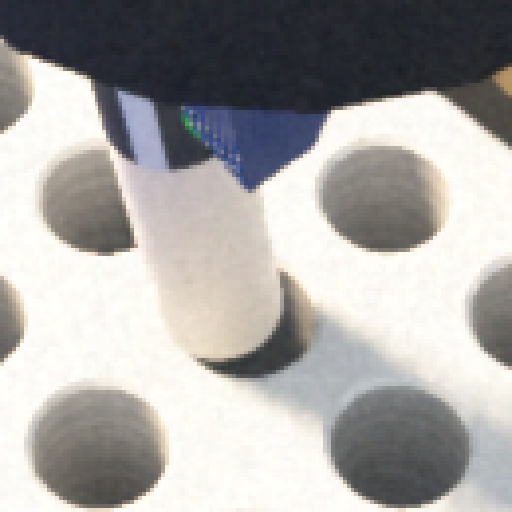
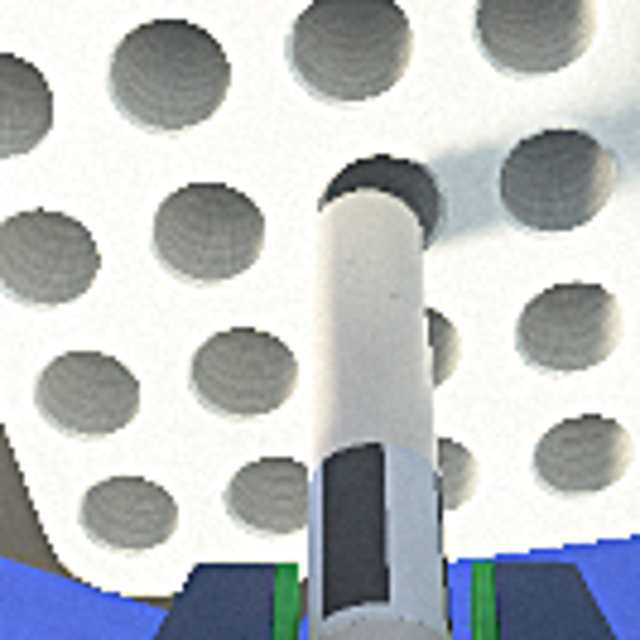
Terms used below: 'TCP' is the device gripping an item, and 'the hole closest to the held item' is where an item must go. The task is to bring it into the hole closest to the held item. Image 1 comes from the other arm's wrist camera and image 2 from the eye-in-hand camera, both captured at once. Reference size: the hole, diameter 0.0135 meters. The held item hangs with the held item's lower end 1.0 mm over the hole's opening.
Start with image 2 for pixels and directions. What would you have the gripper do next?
Swing the item's back end 8° closer to the camera, pivoting on its tip. Move the item 1.9 mm right and 2.0 mm closer to the camera. Then slide it straight in.
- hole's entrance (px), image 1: (248,315)
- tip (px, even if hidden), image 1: (220,307)
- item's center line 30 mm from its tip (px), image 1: (185,161)
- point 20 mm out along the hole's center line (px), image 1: (250,203)
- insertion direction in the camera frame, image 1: [0.02, 0.58, 0.81]
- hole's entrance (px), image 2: (382,209)
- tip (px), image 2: (365,229)
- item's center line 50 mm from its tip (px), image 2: (377,575)
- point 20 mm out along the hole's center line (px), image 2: (385,304)
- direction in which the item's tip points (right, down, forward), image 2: [-0.03, -0.65, 0.76]
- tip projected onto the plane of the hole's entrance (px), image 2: (365,225)
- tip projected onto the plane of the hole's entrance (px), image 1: (220,312)

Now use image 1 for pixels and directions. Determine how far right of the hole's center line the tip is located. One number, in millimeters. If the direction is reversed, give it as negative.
-2.8
